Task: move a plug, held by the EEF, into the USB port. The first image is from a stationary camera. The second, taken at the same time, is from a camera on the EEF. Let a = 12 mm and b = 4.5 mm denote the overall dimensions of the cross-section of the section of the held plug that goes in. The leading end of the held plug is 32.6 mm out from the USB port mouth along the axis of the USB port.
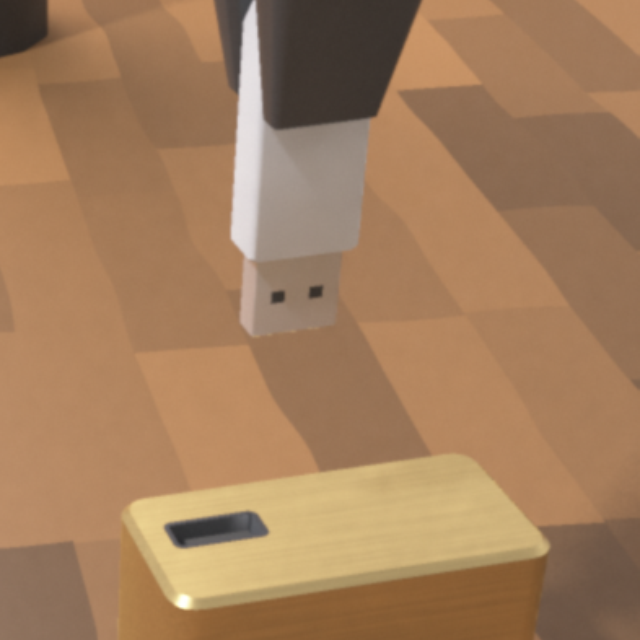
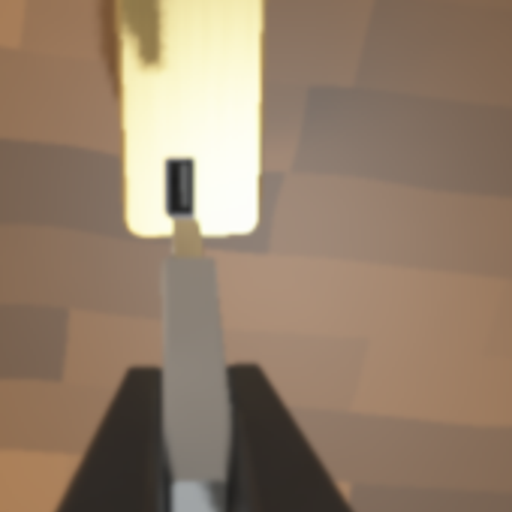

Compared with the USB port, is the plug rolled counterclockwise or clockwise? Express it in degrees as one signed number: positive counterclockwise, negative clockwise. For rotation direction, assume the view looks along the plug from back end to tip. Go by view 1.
0
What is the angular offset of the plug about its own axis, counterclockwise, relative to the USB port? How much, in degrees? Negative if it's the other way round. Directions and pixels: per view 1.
0
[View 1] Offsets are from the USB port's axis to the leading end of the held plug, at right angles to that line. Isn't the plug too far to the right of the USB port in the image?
Yes
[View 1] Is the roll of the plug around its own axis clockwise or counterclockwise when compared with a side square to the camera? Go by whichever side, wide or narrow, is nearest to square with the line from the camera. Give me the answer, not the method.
Counterclockwise
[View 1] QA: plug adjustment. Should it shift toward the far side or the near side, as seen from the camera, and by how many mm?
Near side, 3.0 mm
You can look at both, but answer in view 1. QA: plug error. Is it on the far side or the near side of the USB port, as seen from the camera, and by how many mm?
Far side, 3.0 mm
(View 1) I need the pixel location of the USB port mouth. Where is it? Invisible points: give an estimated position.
(216, 529)
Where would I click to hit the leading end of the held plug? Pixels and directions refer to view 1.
(287, 324)
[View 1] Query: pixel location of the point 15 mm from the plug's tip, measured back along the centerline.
(295, 224)
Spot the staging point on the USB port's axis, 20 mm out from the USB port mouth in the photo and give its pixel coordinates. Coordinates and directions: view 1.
(223, 411)
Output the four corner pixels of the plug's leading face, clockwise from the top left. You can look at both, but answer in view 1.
(239, 322), (322, 311), (336, 326), (251, 338)
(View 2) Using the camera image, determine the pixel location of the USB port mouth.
(180, 187)
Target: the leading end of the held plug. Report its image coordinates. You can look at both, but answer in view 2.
(186, 250)
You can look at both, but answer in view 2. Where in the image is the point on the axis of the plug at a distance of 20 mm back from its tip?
(190, 336)
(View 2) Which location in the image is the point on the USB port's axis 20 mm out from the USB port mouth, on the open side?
(183, 248)
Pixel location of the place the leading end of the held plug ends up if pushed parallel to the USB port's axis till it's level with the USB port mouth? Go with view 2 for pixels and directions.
(181, 149)
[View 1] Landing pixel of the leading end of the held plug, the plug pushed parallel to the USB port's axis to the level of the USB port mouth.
(271, 522)
